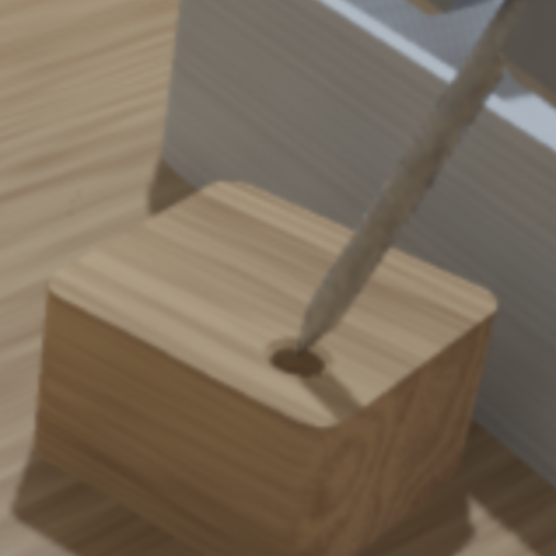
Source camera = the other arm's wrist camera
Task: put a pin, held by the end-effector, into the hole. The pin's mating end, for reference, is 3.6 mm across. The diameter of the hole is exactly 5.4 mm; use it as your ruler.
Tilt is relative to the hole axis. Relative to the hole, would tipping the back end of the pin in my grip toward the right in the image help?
No
